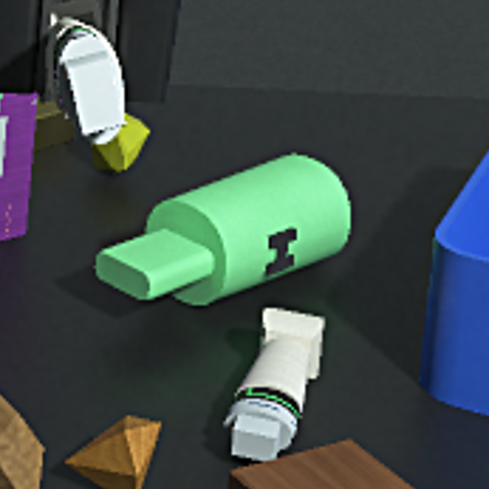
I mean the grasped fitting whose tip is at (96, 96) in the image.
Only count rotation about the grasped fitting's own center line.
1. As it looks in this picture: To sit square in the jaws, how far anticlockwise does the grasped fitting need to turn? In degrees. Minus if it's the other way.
-18.1
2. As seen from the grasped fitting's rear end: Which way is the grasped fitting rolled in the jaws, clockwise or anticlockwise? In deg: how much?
Clockwise, 18.1°
